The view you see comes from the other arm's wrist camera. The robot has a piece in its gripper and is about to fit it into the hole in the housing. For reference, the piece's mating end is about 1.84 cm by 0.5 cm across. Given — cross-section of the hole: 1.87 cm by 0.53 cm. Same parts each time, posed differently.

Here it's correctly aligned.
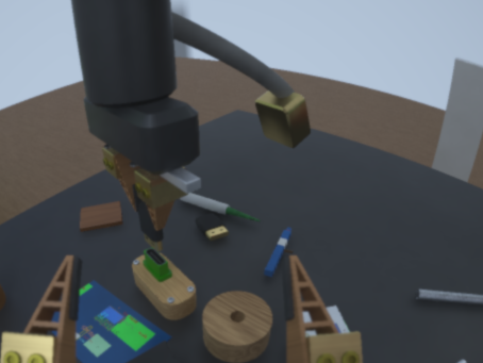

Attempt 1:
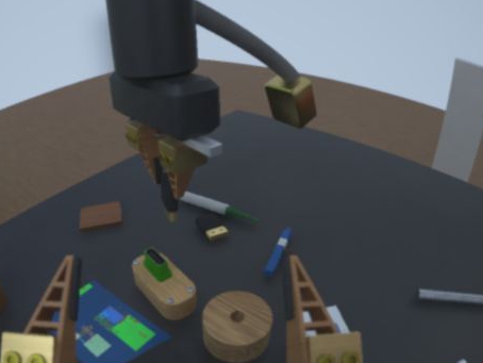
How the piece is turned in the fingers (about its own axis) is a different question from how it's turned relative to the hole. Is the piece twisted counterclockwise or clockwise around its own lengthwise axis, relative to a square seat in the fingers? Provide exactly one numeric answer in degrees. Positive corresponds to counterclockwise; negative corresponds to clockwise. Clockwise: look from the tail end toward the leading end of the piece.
-18

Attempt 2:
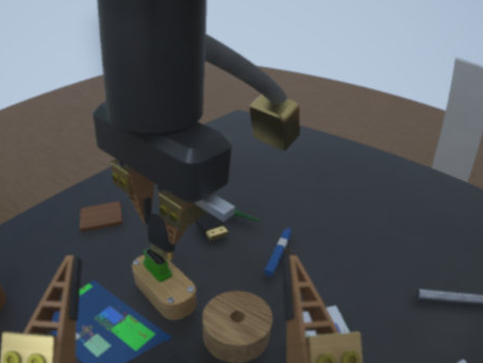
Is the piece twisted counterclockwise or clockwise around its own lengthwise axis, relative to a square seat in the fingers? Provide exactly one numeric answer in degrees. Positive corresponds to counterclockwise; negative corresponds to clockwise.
6

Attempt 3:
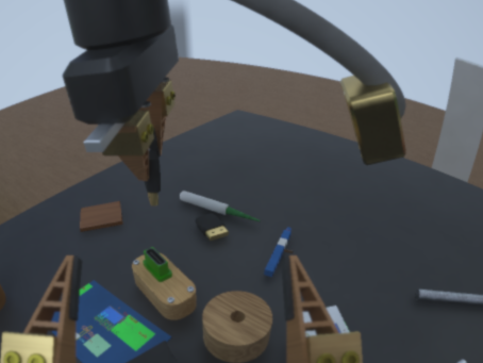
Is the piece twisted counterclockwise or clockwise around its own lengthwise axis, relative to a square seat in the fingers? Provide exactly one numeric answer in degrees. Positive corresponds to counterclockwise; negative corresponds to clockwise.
26

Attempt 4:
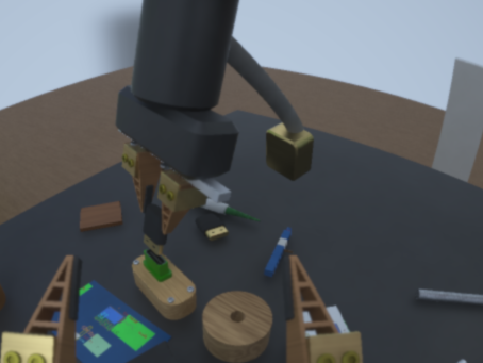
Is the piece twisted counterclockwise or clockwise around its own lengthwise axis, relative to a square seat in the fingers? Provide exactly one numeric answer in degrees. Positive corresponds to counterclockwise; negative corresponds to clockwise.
3

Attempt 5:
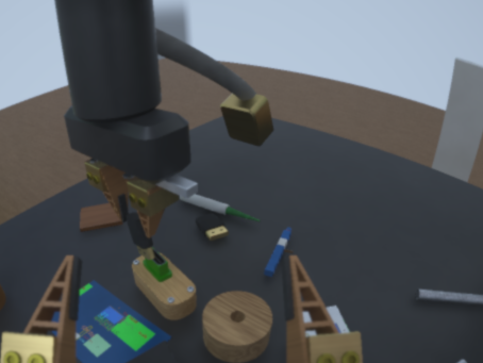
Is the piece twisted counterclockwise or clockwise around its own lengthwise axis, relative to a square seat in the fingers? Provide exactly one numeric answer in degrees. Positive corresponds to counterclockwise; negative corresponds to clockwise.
-13

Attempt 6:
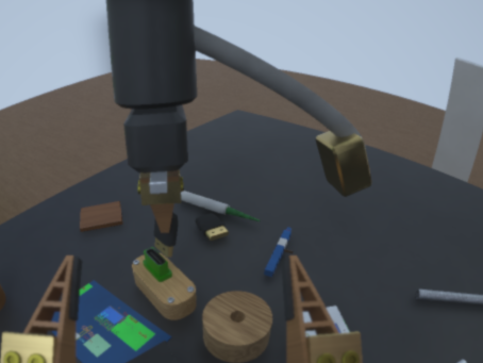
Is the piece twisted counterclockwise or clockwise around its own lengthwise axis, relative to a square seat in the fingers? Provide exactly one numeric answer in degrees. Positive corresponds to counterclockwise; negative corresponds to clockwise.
32

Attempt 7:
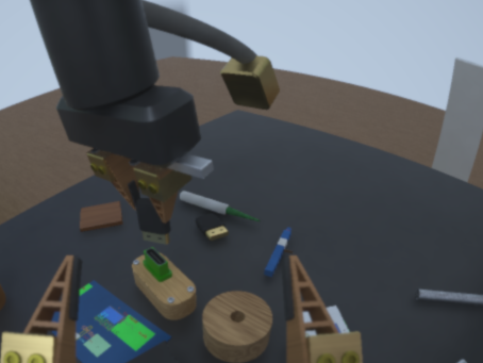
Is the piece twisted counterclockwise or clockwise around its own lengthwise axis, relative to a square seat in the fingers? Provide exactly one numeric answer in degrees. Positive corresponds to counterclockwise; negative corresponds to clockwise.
21
